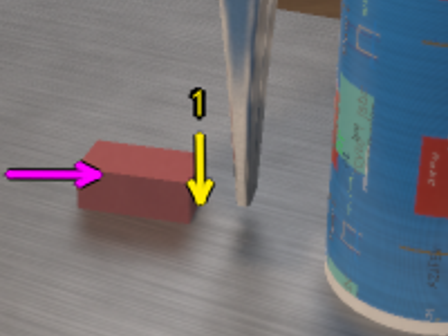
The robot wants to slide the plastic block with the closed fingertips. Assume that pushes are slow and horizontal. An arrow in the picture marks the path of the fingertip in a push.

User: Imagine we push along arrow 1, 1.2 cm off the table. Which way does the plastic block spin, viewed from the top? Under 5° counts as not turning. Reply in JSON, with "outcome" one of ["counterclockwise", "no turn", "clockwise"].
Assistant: {"outcome": "clockwise"}
